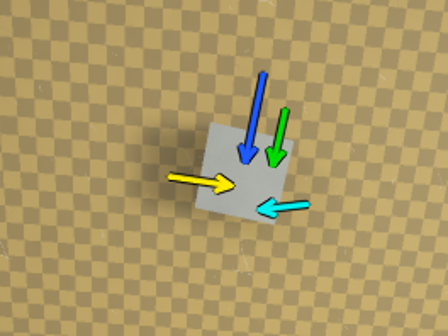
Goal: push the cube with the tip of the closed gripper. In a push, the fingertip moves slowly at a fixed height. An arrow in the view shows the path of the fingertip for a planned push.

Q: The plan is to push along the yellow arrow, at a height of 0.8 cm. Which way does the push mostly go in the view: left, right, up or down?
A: right

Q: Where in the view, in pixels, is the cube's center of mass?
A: (242, 173)

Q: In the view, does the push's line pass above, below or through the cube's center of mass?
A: Below it

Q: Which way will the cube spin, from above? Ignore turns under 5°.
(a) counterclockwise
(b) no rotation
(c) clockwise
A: a
